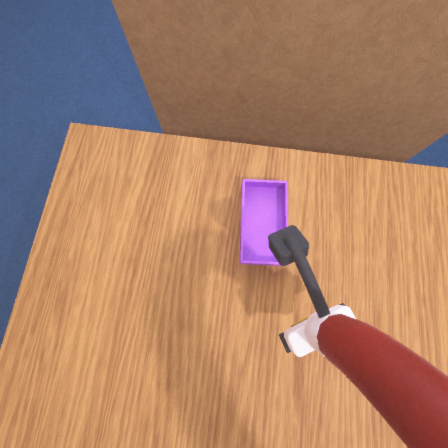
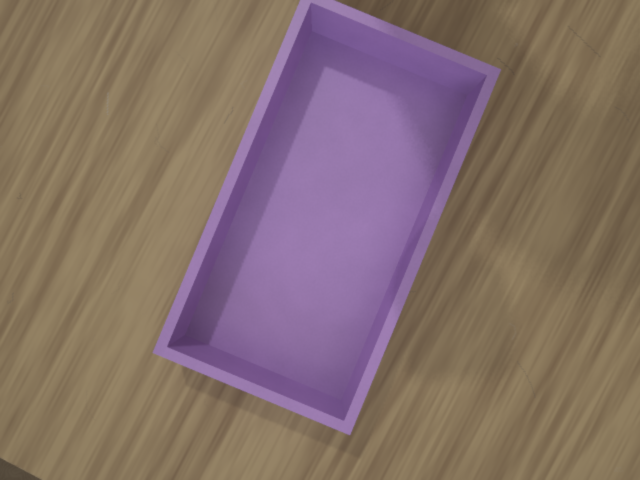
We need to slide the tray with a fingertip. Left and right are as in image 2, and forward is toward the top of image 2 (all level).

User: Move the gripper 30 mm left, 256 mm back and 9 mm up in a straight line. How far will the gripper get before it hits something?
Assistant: All the way
